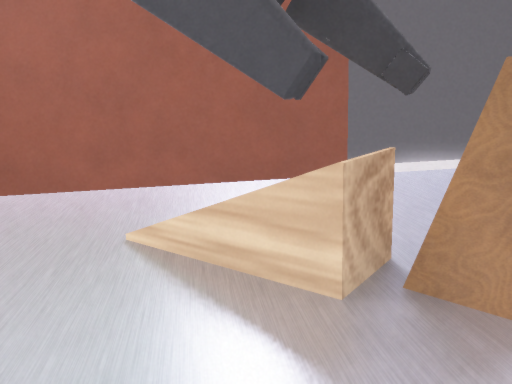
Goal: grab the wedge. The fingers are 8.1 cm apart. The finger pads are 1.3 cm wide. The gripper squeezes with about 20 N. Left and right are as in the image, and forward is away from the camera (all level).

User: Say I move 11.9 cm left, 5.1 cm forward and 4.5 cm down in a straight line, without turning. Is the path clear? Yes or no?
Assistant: Yes
